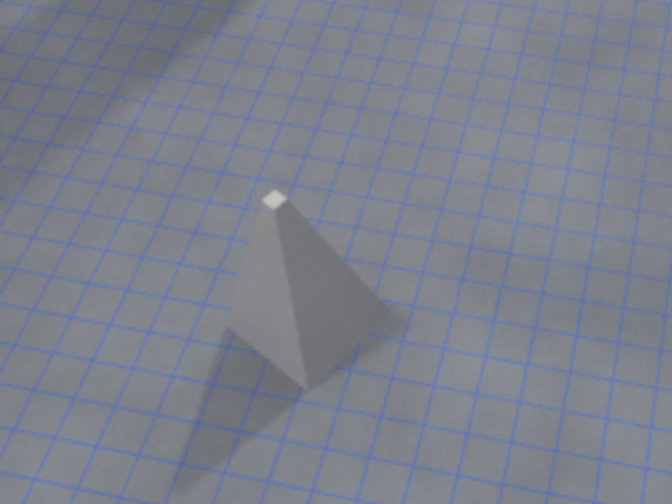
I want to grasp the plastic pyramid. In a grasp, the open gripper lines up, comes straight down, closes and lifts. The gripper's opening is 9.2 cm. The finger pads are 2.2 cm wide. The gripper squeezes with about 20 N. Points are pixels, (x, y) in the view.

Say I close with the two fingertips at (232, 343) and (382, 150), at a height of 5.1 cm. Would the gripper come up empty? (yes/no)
no
